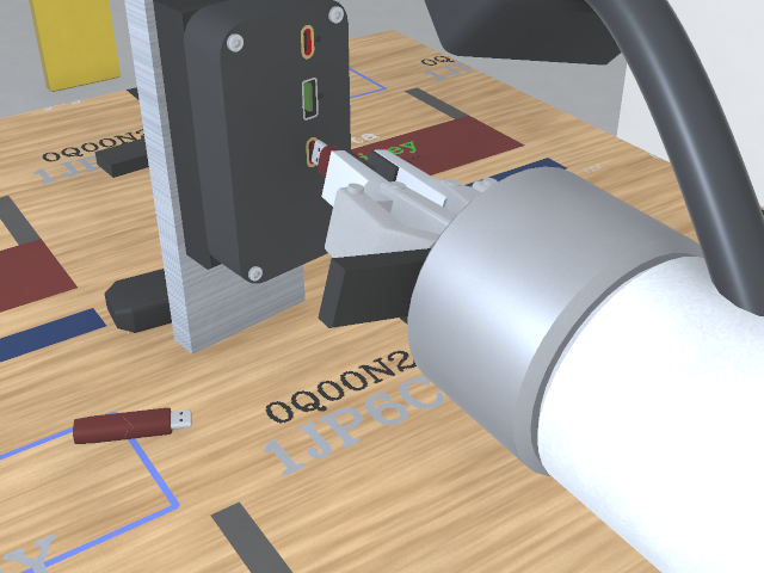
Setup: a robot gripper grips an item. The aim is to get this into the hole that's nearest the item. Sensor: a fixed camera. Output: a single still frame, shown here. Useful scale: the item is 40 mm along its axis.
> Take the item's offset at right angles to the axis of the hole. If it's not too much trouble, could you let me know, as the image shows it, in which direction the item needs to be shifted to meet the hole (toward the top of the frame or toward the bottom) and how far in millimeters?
Toward the bottom of the frame, 0.9 mm
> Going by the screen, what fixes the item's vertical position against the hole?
Bring it lower
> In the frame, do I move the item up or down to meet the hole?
down
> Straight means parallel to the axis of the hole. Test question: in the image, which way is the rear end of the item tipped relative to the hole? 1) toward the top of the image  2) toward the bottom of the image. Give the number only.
2
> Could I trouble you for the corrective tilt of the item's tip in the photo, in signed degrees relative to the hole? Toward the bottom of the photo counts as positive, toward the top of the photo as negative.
+6°
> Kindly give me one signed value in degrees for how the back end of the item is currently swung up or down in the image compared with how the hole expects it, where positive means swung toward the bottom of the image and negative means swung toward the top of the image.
+6°
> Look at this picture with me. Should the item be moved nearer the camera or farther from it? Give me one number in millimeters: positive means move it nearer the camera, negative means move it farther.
-1.4 mm
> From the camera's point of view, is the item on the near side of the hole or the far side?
The near side.
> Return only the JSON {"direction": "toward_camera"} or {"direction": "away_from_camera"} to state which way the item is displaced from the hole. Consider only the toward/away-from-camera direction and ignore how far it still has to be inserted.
{"direction": "toward_camera"}
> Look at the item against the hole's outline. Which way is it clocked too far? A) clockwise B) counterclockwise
A
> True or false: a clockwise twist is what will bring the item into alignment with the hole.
False
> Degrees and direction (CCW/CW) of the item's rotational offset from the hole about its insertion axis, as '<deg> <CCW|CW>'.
14 CW
